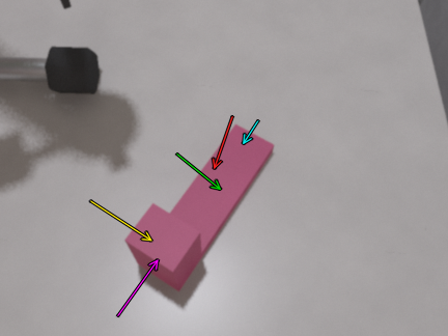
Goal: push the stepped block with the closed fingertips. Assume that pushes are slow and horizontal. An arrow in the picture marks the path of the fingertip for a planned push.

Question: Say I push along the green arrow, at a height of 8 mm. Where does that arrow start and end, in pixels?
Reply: From [177, 154] to [220, 188]

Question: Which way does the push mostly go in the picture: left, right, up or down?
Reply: right

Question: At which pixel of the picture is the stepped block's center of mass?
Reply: [191, 220]

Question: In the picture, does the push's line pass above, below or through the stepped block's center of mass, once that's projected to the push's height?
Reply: Above it

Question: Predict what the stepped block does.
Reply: It slides, and turns clockwise by about 20° (seen from above).
